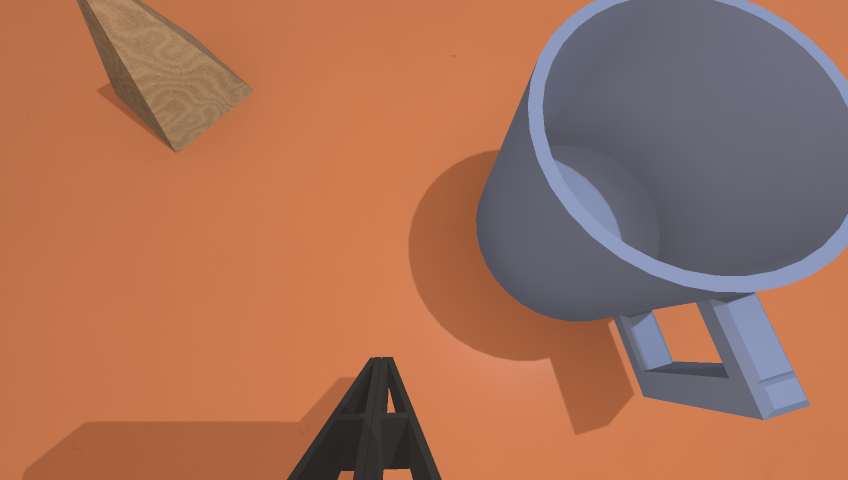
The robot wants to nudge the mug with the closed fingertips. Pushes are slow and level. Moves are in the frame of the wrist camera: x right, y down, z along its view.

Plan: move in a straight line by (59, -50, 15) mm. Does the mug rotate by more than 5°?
Yes.

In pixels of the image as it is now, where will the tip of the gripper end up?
(559, 208)
